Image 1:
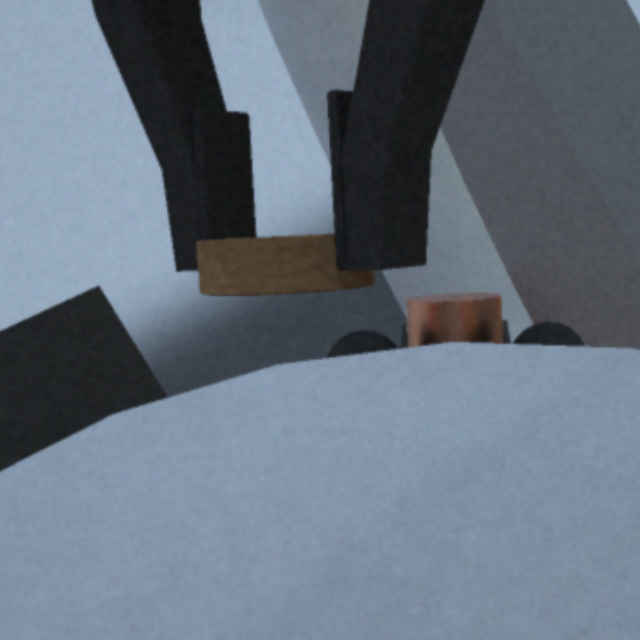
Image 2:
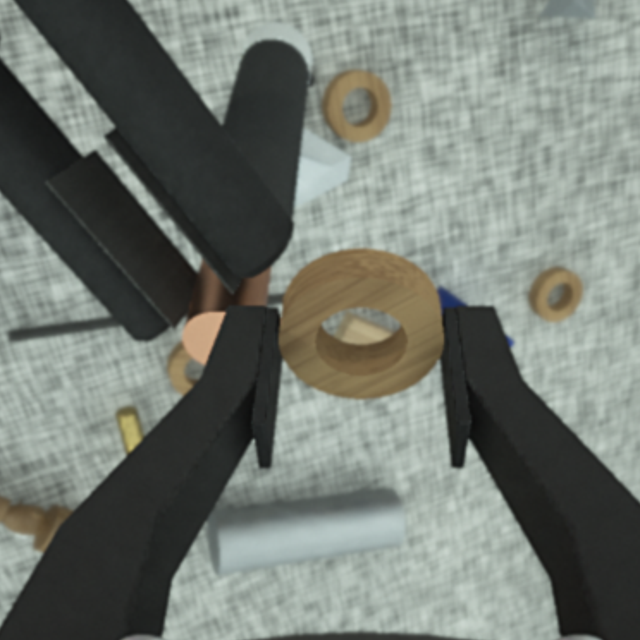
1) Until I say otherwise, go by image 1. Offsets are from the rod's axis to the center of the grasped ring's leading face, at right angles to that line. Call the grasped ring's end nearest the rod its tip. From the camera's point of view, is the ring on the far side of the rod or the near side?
The far side

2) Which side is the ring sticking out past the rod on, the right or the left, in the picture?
left
